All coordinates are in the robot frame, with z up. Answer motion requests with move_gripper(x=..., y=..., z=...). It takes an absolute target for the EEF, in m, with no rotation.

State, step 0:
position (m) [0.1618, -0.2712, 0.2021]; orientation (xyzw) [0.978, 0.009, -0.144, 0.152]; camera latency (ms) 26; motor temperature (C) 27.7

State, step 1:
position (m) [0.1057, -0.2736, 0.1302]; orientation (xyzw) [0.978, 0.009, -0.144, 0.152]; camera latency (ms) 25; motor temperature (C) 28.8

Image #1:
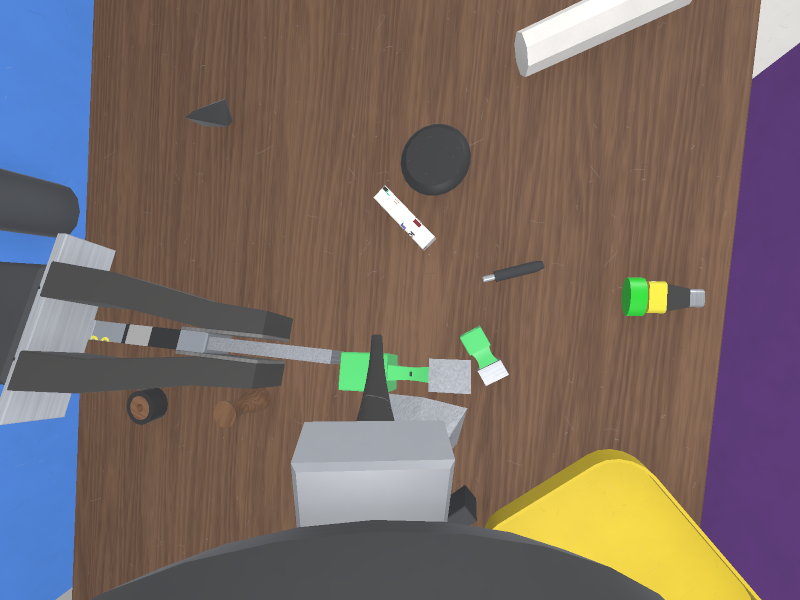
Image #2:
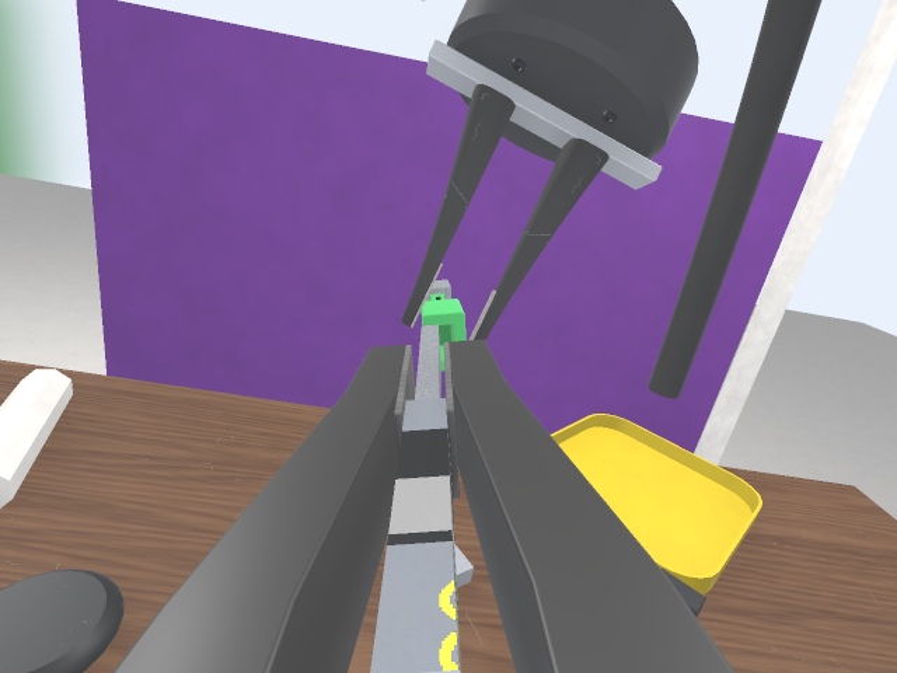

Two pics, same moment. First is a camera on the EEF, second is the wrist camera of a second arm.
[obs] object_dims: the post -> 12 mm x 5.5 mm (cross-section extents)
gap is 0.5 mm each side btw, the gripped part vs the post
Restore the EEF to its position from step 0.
move_gripper(x=0.1618, y=-0.2712, z=0.2021)
